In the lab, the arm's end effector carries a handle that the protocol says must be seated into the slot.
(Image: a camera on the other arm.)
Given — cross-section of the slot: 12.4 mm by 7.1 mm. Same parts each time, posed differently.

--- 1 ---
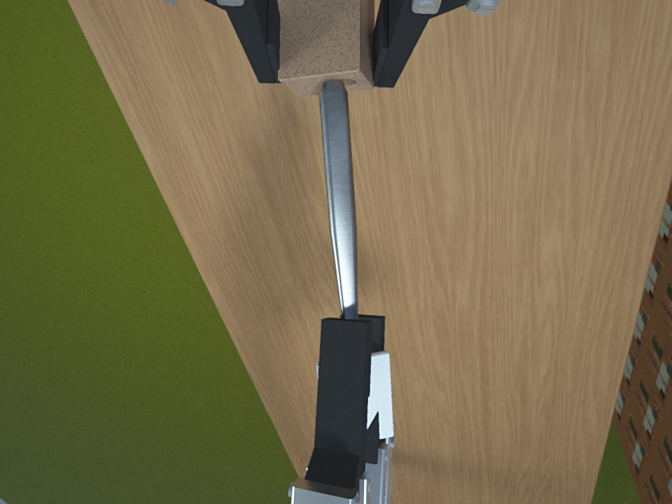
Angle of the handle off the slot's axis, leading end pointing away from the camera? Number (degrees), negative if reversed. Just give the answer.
-11
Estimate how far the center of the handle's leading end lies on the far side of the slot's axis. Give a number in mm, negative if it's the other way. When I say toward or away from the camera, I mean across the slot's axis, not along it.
-4
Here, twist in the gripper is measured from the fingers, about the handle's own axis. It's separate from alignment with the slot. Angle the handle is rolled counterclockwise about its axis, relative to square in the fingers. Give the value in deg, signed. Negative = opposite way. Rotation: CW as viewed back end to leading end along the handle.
-29
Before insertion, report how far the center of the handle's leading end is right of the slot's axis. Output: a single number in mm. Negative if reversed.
-2
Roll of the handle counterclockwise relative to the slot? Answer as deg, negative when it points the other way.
-29
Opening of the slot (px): (339, 83)
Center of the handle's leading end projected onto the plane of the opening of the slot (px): (332, 79)
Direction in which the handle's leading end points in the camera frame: [-0.08, -0.97, -0.23]

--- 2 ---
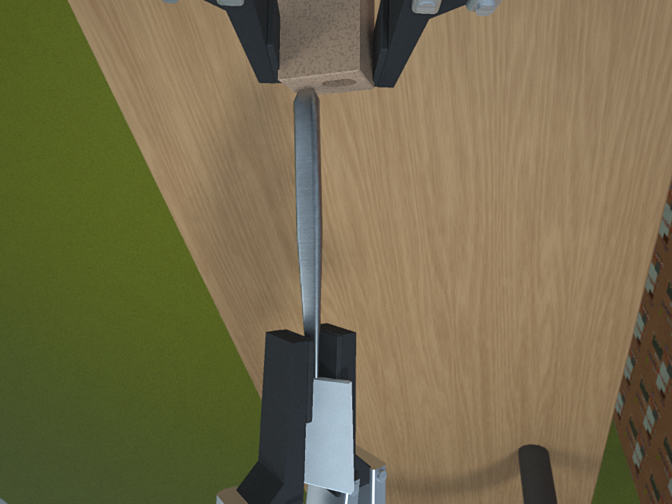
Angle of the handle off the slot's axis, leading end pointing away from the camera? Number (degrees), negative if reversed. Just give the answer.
3
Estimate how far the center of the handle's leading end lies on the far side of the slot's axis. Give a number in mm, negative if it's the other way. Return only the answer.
4
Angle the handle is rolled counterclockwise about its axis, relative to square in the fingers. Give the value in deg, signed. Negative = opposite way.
-25
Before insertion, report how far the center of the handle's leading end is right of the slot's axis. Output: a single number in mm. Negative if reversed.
-12
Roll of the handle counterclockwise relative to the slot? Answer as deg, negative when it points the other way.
7
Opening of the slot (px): (339, 83)
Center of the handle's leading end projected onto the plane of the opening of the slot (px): (306, 86)
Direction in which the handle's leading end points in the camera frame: [-0.02, -1.00, 0.00]

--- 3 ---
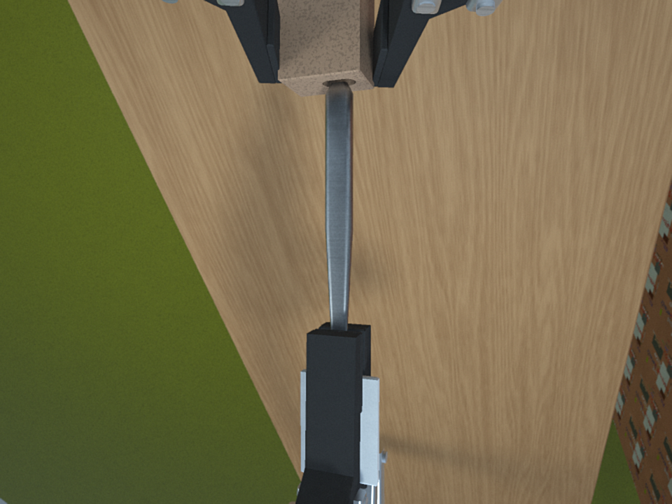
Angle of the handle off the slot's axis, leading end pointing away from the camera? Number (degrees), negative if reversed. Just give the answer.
0
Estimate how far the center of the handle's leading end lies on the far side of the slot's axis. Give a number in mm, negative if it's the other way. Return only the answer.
0
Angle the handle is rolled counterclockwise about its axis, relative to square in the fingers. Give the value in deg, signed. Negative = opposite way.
0
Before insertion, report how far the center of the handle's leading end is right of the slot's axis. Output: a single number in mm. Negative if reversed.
0
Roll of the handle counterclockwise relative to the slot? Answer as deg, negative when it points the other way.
0
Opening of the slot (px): (339, 83)
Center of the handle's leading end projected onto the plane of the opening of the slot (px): (339, 83)
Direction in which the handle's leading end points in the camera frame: [0.00, -1.00, -0.05]

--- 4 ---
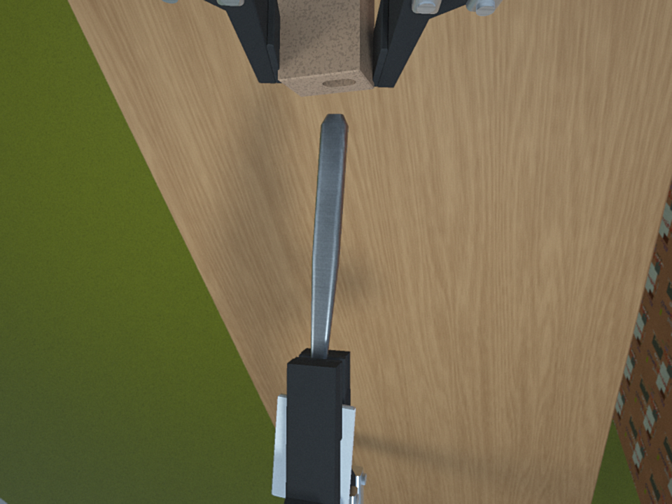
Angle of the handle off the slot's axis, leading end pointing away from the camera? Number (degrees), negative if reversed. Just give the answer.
0
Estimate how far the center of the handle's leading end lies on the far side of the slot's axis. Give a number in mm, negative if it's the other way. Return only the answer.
0
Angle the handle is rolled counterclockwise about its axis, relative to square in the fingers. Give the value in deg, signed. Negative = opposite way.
0
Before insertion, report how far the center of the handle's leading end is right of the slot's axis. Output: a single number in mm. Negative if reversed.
-1
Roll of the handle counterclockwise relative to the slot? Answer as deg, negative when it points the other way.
-3
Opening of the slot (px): (339, 83)
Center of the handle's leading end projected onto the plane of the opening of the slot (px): (335, 83)
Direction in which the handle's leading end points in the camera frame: [0.07, -1.00, -0.06]

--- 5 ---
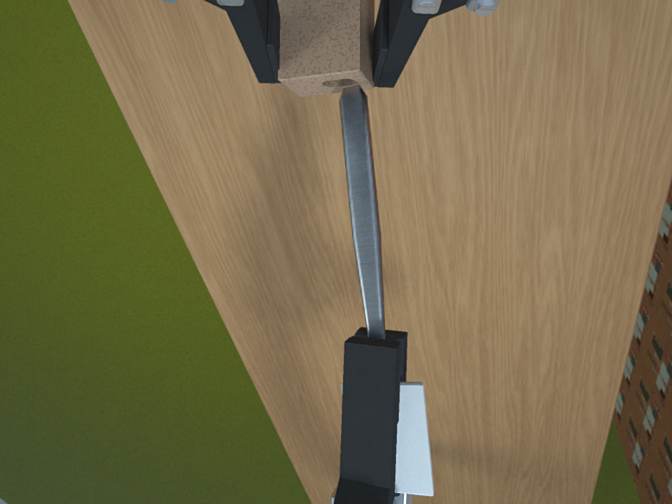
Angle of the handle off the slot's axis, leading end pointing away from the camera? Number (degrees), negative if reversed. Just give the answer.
1
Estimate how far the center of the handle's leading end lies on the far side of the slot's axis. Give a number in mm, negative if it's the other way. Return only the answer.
-2
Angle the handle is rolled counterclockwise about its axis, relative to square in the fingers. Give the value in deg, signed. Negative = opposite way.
0
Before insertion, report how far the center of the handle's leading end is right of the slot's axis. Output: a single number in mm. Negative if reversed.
5
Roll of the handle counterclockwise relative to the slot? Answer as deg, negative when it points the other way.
0
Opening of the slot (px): (339, 83)
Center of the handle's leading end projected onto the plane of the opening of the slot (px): (351, 81)
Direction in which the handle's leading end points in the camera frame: [-0.10, -0.99, -0.02]

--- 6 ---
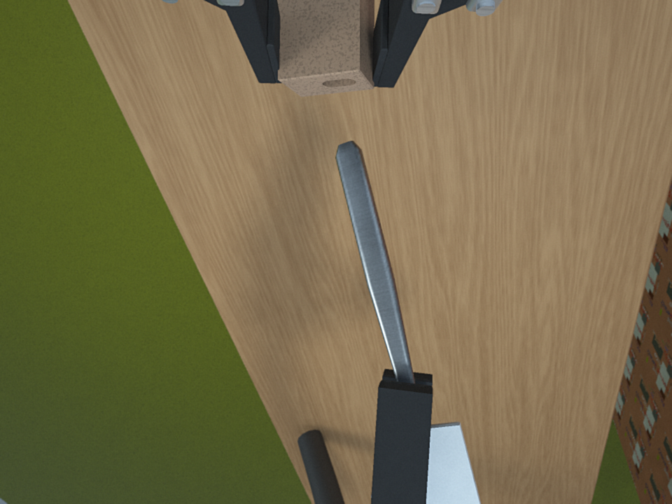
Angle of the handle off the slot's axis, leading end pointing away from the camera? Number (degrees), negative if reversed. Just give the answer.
5
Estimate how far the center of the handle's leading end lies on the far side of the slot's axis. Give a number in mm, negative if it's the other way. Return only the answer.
3
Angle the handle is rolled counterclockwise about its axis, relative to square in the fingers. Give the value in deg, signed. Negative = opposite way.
8
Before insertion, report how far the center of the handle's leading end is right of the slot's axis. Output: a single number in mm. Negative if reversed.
2
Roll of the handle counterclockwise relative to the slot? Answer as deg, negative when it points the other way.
1
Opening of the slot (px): (339, 83)
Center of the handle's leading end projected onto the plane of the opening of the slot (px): (345, 86)
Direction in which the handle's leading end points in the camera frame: [-0.24, -0.97, 0.05]

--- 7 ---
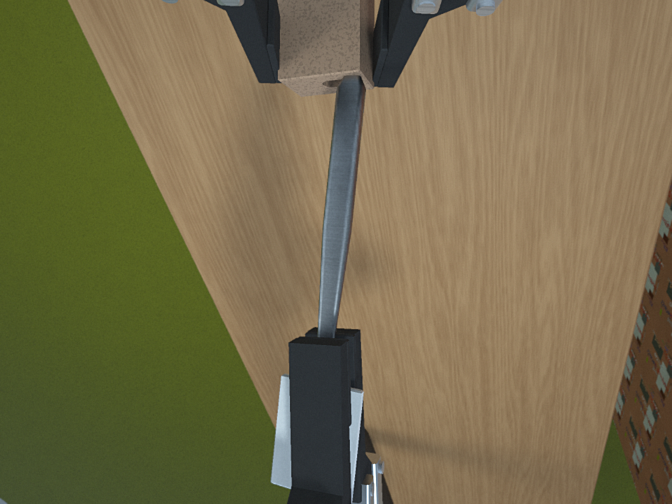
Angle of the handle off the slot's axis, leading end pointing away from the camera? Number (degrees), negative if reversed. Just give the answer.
1
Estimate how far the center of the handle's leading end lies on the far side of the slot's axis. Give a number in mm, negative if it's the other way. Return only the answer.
-7
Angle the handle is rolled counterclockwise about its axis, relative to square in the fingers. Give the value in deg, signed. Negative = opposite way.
0
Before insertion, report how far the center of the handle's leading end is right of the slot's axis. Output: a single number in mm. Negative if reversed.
5
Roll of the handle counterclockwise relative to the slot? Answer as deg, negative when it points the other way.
1
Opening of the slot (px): (339, 83)
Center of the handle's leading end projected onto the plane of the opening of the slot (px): (352, 75)
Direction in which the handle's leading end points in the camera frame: [0.10, -0.99, -0.03]

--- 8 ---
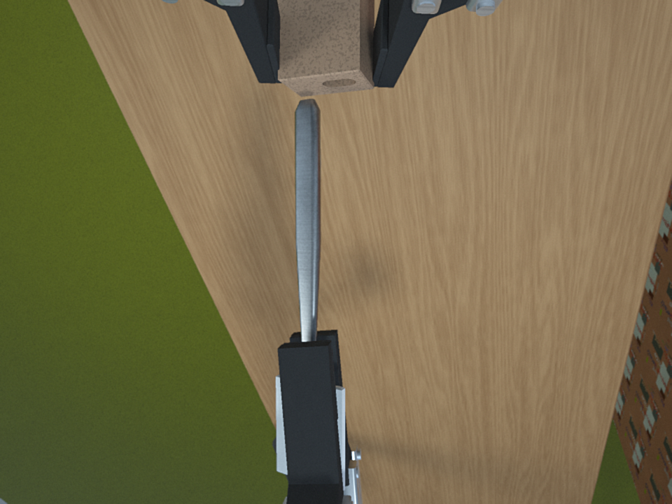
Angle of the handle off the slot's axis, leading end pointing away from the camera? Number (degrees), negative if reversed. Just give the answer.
-1
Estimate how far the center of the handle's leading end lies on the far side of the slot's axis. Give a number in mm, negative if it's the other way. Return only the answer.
5
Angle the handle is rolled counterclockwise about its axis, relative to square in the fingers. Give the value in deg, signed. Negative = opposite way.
22
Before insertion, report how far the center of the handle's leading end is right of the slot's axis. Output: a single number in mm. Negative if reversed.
-12
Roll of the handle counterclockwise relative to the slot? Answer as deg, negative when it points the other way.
11
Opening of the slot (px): (339, 83)
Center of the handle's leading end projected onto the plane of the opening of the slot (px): (307, 87)
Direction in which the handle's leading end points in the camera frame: [0.00, -1.00, -0.06]
